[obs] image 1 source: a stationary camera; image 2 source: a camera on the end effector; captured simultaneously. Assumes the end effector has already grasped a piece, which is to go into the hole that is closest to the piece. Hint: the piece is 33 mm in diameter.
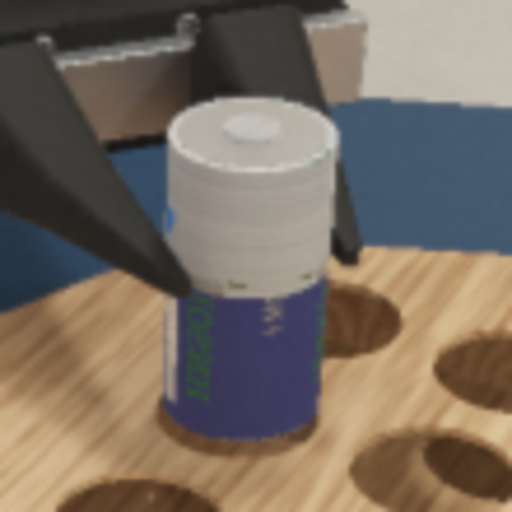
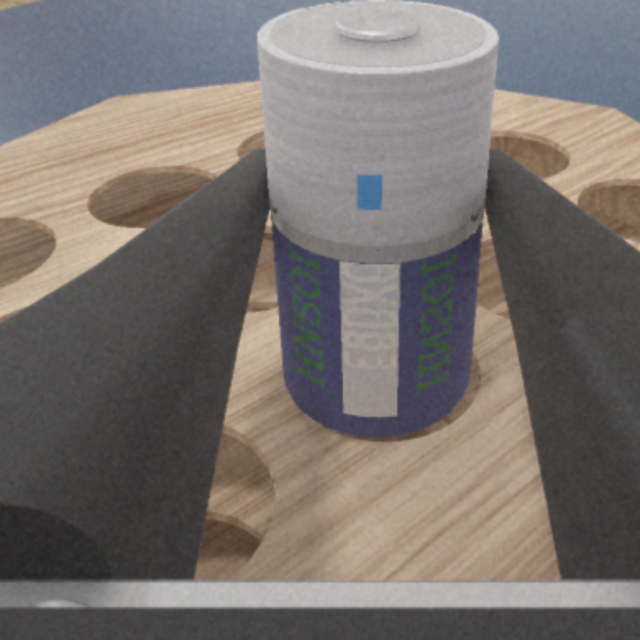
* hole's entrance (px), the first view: (237, 413)
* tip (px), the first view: (240, 401)
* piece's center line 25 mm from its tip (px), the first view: (245, 295)
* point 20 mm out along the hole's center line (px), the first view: (242, 330)
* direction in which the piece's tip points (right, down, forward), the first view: [0.01, 0.80, 0.60]
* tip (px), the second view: (376, 366)
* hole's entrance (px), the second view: (384, 368)
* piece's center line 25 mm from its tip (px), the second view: (377, 248)
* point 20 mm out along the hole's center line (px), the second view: (384, 275)
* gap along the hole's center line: 1.8 mm
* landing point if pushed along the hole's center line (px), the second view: (376, 374)
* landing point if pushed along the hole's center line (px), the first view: (240, 408)
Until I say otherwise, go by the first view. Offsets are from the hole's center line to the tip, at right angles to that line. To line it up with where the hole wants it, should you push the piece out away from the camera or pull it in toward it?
Pull in
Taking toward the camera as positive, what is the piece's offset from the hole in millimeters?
-1.9 mm
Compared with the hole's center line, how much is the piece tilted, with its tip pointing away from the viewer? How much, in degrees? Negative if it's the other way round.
-1
